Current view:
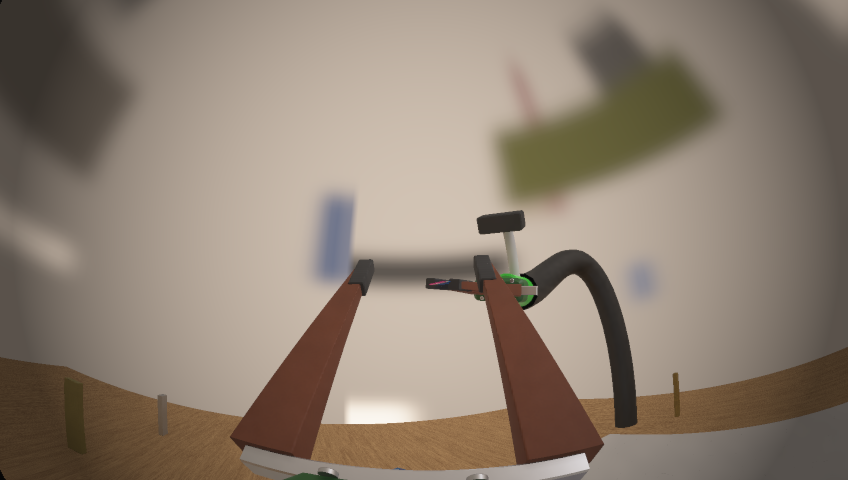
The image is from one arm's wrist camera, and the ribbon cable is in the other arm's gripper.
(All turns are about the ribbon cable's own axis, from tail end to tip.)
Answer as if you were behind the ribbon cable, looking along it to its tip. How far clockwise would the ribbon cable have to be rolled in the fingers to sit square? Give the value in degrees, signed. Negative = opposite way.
-14
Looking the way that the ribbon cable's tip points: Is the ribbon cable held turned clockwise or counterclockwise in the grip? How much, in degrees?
14 degrees clockwise
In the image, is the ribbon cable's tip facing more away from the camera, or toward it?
Toward
